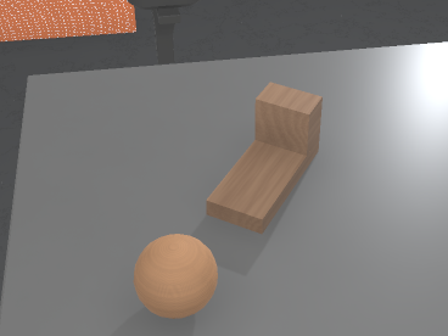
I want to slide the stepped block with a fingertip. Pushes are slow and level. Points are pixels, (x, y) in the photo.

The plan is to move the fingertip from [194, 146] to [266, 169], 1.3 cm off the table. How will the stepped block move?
It slides, and turns counterclockwise by about 30° (seen from above).

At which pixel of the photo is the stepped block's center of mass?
[275, 151]

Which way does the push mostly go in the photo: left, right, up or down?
right
